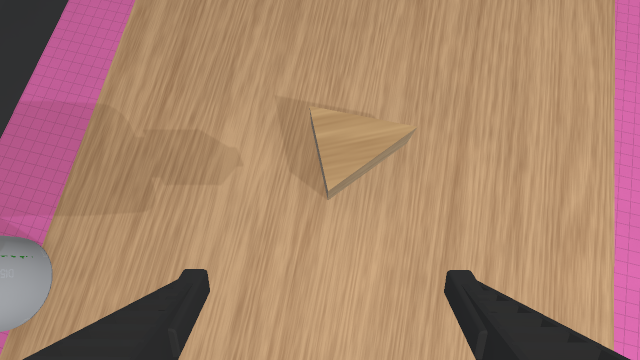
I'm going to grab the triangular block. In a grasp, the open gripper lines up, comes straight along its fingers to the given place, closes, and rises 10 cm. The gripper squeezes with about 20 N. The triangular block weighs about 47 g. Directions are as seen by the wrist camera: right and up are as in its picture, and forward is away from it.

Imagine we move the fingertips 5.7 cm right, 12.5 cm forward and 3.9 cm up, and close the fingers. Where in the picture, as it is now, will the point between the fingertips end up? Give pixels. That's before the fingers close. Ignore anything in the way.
[401, 178]

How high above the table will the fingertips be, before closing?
1.7 cm

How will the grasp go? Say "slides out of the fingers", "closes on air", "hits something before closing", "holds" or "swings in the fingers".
hits something before closing
